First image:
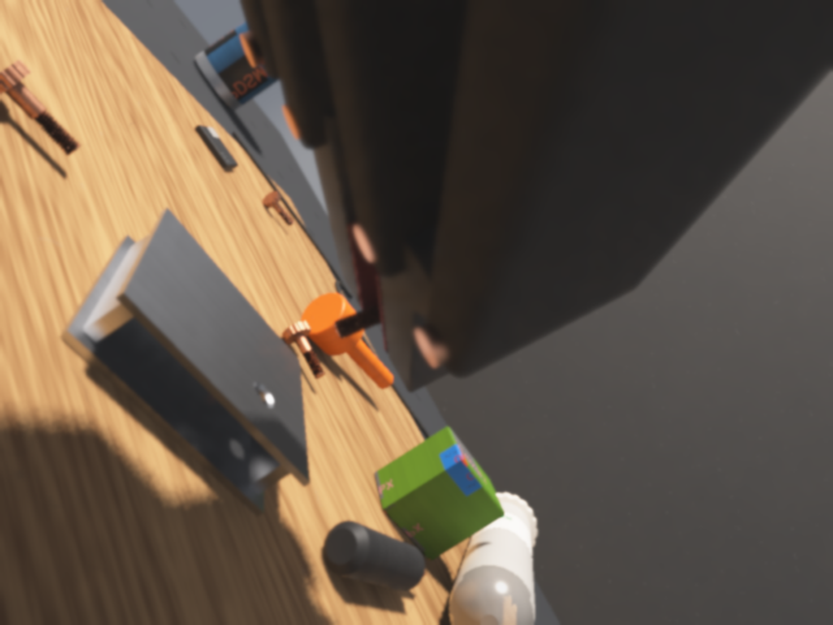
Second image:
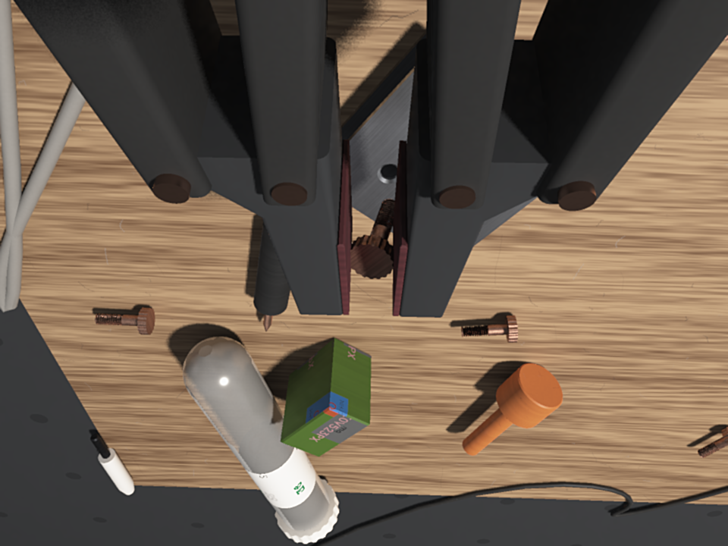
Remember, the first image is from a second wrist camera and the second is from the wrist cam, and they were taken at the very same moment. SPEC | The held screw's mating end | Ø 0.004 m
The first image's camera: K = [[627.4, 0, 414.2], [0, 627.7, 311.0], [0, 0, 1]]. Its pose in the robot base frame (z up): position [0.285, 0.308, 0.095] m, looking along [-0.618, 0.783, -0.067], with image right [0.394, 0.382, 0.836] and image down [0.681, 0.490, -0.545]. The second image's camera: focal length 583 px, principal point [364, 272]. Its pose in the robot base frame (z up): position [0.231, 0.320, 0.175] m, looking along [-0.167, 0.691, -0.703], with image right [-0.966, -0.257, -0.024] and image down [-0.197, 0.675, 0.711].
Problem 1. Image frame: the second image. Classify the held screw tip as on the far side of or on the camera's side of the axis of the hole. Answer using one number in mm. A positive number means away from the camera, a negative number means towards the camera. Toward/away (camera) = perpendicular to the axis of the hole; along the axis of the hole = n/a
-6.8
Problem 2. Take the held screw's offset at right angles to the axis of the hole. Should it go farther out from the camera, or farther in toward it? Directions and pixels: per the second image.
Farther out from the camera, 6.8 mm.
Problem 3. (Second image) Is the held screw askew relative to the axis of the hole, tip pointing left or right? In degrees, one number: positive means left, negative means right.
-13
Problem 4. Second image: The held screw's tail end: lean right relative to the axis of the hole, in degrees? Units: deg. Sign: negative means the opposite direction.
-13
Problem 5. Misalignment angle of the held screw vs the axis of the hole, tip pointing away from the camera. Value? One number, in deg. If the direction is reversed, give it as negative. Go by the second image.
1
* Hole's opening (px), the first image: [264, 394]
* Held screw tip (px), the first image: [338, 329]
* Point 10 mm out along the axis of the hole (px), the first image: [304, 368]
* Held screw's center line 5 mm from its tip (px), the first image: [362, 320]
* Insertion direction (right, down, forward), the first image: [-0.84, 0.54, 0.07]
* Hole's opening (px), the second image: [389, 173]
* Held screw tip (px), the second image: [390, 205]
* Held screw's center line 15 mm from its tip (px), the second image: [374, 249]
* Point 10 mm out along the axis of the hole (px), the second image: [389, 197]
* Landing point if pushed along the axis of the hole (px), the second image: [389, 151]
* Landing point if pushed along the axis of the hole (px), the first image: [247, 389]
